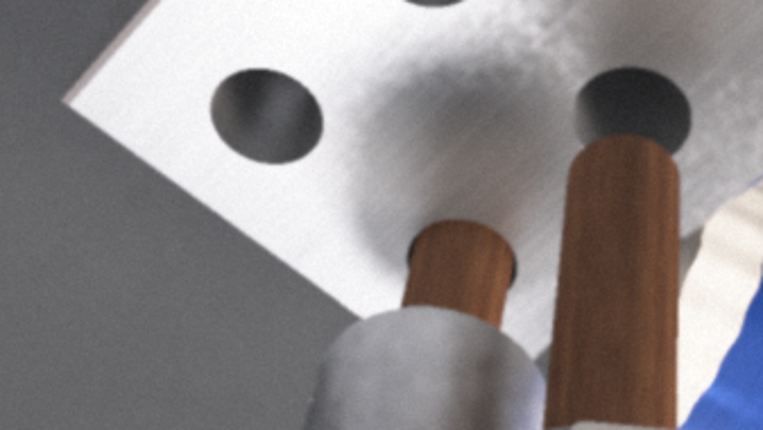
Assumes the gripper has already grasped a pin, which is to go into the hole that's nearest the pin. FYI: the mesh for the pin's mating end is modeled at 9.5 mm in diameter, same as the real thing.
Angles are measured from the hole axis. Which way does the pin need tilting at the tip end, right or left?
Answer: Right
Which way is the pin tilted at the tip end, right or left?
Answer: Left
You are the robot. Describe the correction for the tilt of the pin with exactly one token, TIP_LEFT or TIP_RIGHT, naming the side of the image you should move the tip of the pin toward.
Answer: TIP_RIGHT
